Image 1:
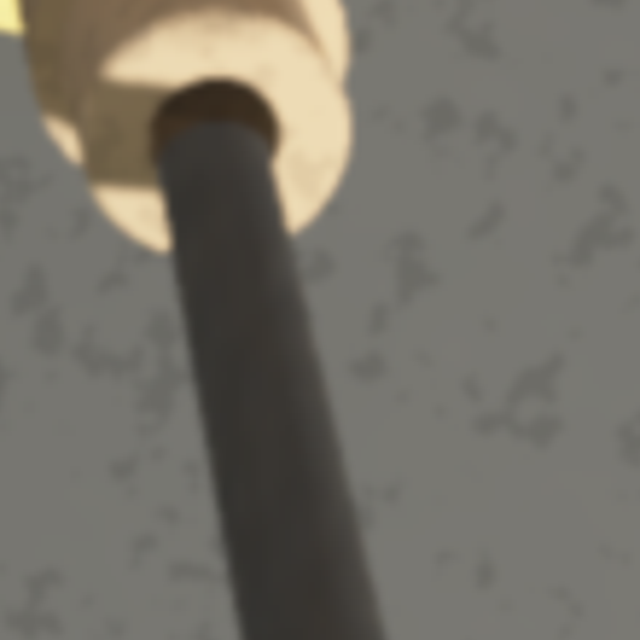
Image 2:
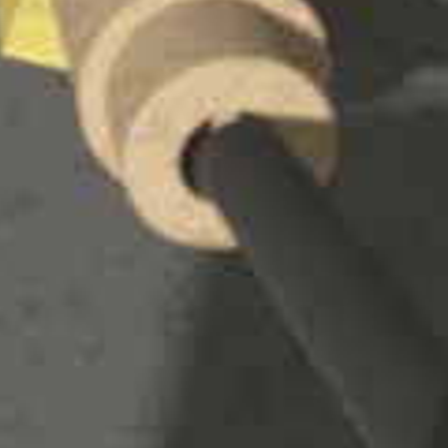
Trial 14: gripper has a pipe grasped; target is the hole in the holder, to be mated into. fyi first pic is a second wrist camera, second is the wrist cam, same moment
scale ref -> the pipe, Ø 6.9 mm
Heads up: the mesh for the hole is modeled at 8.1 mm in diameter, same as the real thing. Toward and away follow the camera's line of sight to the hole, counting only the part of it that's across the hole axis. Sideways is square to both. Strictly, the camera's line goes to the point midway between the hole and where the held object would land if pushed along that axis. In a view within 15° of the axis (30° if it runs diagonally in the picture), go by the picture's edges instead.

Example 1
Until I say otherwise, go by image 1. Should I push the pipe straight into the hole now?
Not yet. Swing the pipe's back end 3.8 deg right and 10.3 deg toward the camera, pivoting on its tip. Move the pipe 0.6 mm right and 0.7 mm toward the camera. Then guide it straight in.
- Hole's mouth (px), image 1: (214, 137)
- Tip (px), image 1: (215, 169)
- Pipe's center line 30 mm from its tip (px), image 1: (291, 538)
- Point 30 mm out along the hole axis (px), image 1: (300, 399)
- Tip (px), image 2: (241, 162)
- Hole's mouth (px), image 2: (230, 158)
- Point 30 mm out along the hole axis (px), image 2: (312, 373)
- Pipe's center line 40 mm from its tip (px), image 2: (389, 360)
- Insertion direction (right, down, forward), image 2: [0.01, -0.60, 0.80]
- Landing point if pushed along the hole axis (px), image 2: (236, 147)
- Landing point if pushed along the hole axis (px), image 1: (209, 151)
